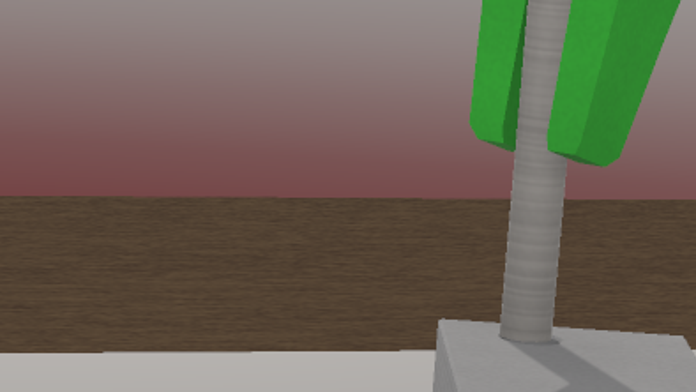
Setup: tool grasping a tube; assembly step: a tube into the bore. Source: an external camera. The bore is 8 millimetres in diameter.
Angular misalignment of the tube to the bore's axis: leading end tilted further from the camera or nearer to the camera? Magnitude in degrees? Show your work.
Leading end at [525, 336]
30 mm back along its center line: [544, 115]
If it were straight, that would be at [544, 115]
The difference has a component of 0.0 px nearer to the camera
At about 1.02 px/mm, that's 0.0 / 1.02 = 0.0 mm
Its rear end leans asin(0.0 / 30) = 0° that way
=> 0 deg
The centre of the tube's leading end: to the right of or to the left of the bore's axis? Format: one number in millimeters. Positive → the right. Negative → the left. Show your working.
Leading end at [525, 336], bore at [530, 338]
Gap along the axis ≈ 0.1 mm
Pushed straight in, it lands at [525, 337]
Its miss has a component of 5.6 px to the left
Scale that way ≈ 7.57 px/mm
Offset = 5.6 / 7.57 = 0.7 mm
=> -0.7
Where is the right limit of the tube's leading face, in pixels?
[551, 339]
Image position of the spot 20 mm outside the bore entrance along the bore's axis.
[543, 191]
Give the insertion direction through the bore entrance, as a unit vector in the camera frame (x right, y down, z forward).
[-0.05, 0.98, 0.18]
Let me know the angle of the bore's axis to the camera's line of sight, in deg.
79 deg
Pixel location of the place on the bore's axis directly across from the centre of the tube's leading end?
[530, 337]
